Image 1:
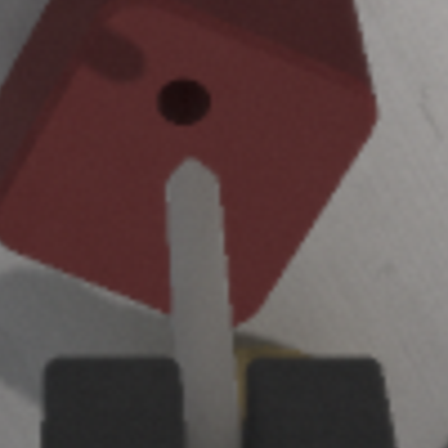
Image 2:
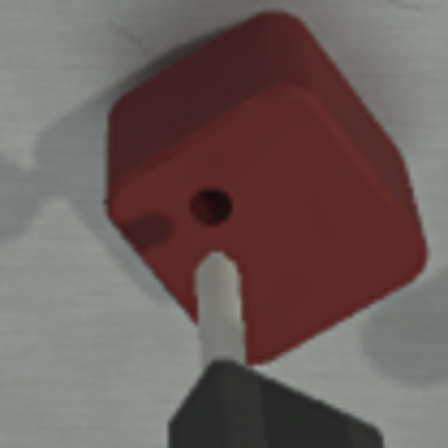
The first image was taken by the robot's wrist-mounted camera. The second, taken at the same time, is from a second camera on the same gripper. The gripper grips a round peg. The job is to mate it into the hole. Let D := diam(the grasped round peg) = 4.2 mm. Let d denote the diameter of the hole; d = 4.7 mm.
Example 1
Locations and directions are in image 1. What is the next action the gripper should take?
It's lined up and straight, so guide it straight in.
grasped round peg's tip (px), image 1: (191, 166)
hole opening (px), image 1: (183, 102)
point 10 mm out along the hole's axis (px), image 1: (189, 180)
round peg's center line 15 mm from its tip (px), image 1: (200, 300)
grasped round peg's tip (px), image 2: (215, 257)
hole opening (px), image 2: (211, 207)
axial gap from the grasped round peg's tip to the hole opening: 8 mm
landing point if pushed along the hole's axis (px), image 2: (212, 205)
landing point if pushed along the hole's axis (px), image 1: (186, 102)
